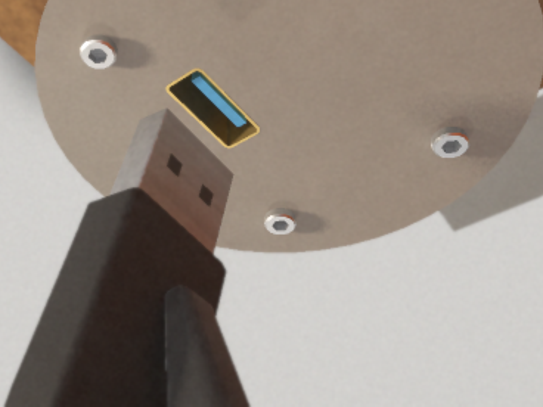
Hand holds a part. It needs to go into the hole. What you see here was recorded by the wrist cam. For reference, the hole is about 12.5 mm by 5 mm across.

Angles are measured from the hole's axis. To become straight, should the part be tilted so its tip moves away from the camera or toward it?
It should be tilted so its tip moves away from the camera.
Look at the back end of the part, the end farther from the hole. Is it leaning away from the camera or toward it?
Away
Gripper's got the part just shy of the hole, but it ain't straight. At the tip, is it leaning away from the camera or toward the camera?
Toward
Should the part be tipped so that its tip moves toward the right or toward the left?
Its tip should move toward the left.
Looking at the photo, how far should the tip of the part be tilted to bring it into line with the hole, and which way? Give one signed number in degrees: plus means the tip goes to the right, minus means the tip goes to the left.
-11°
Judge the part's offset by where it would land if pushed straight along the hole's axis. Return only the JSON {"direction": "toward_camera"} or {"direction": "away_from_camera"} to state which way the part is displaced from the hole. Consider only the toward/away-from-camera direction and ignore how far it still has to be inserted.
{"direction": "toward_camera"}
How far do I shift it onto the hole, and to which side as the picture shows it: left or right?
2.9 mm to the right
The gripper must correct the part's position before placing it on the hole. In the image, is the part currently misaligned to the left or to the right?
To the left
